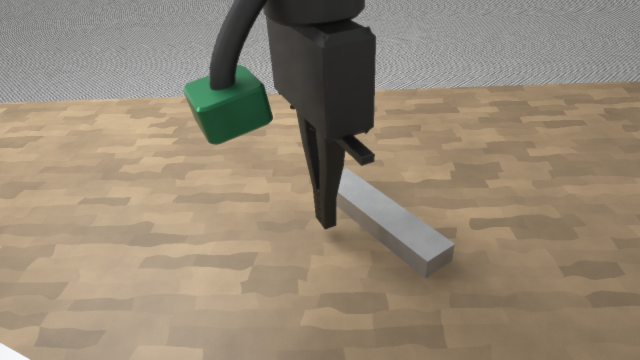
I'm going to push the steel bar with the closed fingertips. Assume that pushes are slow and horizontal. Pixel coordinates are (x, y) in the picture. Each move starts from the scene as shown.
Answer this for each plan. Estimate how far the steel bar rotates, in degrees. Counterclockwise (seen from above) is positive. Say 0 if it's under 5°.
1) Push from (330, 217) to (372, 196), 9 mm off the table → -26
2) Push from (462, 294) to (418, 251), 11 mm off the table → 0
